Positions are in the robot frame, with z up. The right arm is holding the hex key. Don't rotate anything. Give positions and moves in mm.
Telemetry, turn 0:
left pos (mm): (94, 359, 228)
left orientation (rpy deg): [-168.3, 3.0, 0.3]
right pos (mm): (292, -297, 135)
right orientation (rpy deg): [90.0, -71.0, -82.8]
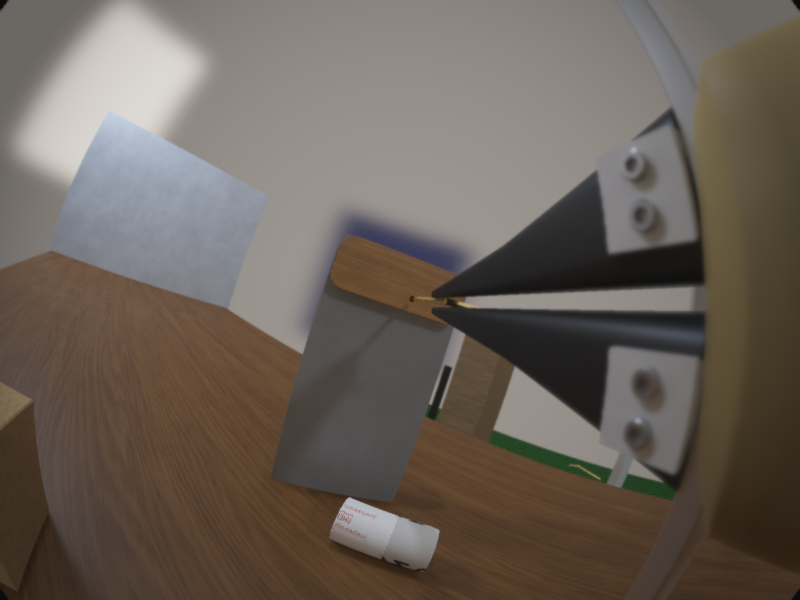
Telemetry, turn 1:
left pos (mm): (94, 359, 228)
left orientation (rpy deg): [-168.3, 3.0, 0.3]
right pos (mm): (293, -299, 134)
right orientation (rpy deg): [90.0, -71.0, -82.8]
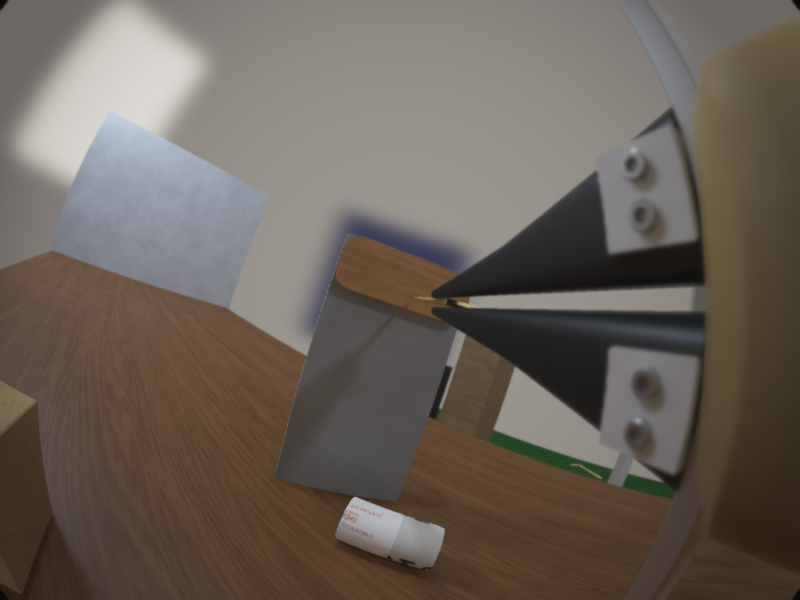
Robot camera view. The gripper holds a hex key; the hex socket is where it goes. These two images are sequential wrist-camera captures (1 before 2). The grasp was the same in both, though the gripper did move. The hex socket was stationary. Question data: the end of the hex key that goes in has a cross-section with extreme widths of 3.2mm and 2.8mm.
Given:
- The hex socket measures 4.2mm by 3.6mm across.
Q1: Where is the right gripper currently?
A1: (293, -299, 134)
